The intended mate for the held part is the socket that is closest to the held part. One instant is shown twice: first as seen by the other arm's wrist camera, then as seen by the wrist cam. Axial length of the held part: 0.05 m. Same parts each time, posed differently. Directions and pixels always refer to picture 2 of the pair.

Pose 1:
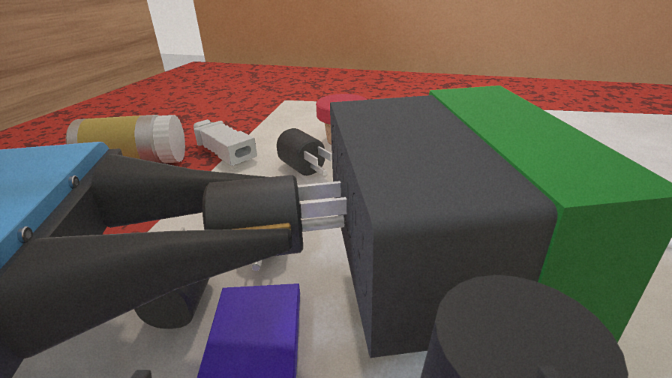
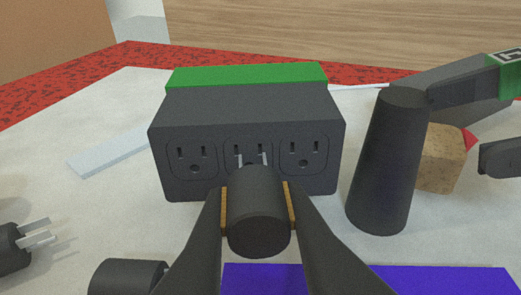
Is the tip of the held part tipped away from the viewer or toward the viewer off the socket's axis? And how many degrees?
Away, 1°

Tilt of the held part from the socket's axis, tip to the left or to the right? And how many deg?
Left, 2°

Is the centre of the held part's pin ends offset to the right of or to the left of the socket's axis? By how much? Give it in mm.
Right, 2.4 mm
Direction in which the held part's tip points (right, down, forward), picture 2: [-0.07, -0.55, 0.83]

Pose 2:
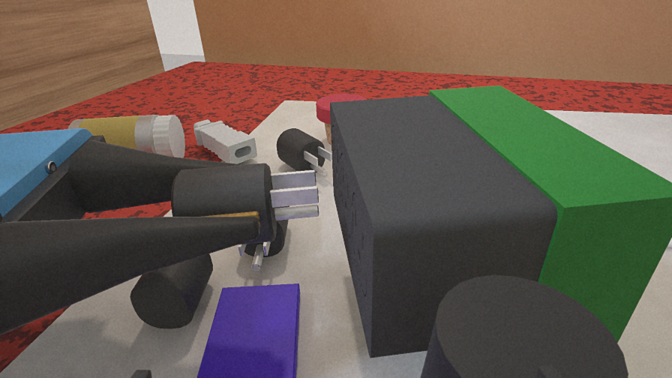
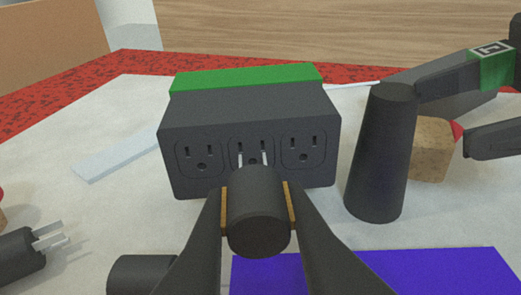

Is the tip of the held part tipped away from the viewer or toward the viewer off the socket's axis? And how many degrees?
0°

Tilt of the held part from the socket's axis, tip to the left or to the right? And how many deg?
0°

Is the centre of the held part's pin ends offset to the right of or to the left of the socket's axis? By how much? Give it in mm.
0.0 mm
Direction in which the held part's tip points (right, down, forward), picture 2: [-0.07, -0.55, 0.83]
